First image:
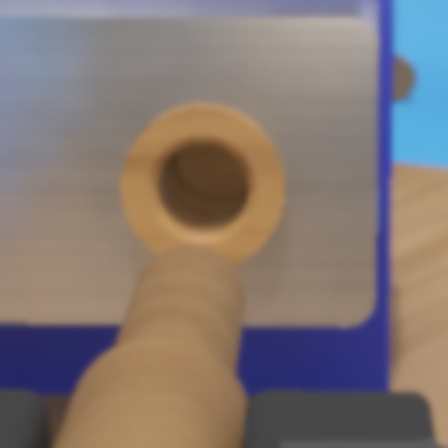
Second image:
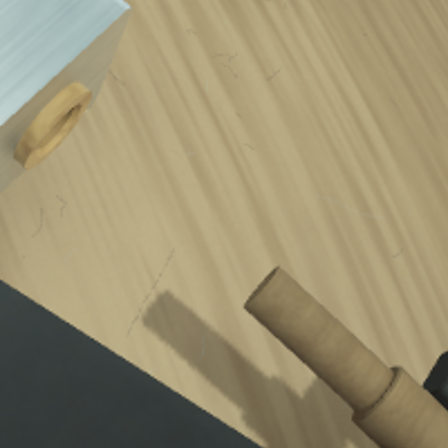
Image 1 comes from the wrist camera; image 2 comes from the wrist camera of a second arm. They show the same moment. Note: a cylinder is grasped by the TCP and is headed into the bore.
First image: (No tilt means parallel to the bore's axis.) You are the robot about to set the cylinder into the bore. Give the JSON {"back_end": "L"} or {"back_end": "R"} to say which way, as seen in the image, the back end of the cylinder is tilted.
{"back_end": "R"}

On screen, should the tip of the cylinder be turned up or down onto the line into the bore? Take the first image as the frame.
down

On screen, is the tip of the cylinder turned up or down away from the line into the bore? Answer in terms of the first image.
up

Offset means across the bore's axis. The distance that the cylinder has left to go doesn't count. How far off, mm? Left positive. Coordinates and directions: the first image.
-3.2 mm

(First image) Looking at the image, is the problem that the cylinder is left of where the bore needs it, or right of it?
It's right of it.
